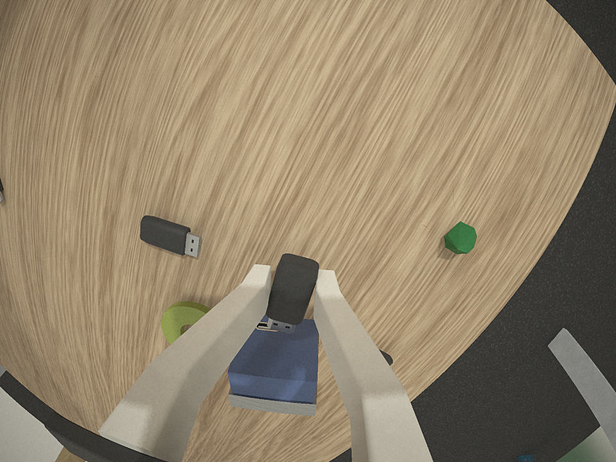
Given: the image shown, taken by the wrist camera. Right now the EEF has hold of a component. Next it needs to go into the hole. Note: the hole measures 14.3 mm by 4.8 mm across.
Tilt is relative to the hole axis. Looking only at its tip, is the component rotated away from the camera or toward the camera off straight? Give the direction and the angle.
Away from the camera, 3°
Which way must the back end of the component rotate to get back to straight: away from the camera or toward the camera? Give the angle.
Away from the camera, 3°
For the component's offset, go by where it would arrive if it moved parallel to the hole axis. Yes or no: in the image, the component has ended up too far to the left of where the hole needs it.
No
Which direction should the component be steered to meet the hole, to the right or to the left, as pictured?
It should be steered to the left.
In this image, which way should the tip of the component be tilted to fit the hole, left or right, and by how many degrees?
Right, 11 degrees
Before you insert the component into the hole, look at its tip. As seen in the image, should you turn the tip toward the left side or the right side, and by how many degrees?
The right side, 11 degrees
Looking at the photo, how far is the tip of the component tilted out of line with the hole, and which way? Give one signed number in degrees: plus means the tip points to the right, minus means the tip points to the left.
-11°
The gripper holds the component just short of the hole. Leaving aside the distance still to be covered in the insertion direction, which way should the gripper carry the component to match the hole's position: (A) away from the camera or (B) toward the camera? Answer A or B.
A
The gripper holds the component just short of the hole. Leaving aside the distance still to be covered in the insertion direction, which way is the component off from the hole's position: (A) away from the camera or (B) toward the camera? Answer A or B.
B
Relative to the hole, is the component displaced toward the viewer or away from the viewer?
Toward the viewer
